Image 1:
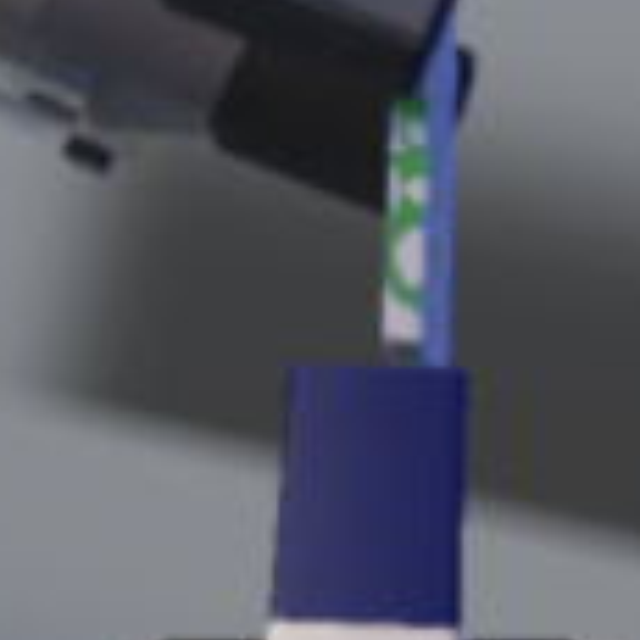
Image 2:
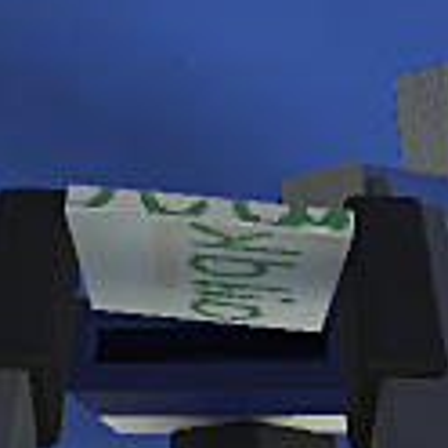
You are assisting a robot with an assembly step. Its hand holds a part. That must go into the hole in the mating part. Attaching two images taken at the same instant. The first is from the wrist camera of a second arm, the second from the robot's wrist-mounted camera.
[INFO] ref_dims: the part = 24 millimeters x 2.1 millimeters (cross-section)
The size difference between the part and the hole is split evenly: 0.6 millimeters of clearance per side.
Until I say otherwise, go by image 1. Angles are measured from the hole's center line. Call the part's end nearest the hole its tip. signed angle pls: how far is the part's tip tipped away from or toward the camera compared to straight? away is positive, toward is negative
+11°

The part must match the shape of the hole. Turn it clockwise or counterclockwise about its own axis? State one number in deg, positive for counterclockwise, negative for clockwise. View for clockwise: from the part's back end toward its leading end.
4

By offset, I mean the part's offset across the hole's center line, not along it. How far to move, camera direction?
0.8 mm away from the camera.

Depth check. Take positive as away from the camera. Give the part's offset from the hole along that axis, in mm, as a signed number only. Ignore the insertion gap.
-0.8

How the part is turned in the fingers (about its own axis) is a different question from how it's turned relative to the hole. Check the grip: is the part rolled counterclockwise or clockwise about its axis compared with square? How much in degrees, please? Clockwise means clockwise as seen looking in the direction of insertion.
Clockwise, 4°

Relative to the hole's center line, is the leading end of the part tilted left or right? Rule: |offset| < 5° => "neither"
neither

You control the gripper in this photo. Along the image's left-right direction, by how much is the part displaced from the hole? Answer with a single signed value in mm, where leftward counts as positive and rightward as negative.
-1.9 mm

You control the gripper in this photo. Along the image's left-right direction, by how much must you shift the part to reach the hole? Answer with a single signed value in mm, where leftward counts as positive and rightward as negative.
+1.9 mm
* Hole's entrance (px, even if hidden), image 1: (383, 453)
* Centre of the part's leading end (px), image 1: (416, 375)
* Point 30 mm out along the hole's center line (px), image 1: (404, 38)
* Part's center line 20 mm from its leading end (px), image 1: (427, 75)
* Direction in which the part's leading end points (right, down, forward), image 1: [-0.05, 0.94, -0.33]
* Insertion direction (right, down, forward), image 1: [-0.05, 0.87, -0.50]
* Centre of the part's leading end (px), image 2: (206, 310)
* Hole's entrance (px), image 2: (207, 341)
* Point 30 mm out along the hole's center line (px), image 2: (146, 256)
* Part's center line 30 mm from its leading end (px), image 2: (208, 216)
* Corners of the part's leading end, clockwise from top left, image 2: (95, 288), (320, 311), (320, 332), (92, 309)
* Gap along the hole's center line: 4.9 mm
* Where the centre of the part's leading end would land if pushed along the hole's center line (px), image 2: (214, 322)
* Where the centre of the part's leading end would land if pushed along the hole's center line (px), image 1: (413, 451)
